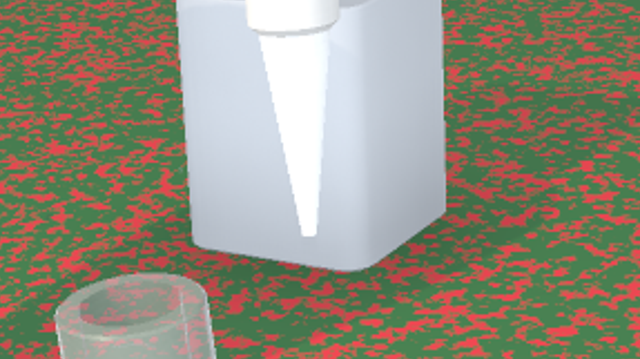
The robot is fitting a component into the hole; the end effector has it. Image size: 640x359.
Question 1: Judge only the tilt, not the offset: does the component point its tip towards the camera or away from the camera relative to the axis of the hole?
Towards
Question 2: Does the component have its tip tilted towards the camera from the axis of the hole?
Yes
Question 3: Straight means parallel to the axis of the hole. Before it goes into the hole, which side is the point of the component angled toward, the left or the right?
It's angled toward the left.
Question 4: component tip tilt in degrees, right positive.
-3
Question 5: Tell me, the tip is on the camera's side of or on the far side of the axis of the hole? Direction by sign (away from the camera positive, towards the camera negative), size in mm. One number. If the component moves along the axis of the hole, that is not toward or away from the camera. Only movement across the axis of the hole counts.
8.0
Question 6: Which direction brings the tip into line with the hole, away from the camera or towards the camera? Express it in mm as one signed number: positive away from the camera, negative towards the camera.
-8.0
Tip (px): (309, 234)
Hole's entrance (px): (130, 303)
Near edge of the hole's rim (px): (131, 325)
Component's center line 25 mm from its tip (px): (294, 33)
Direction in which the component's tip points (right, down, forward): [0.10, 0.94, 0.33]
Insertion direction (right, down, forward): [0.15, 0.89, 0.42]
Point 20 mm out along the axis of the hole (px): (104, 148)
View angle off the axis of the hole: 66°
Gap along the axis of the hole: 2.2 mm
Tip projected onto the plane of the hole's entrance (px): (311, 250)
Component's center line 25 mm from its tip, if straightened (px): (285, 40)
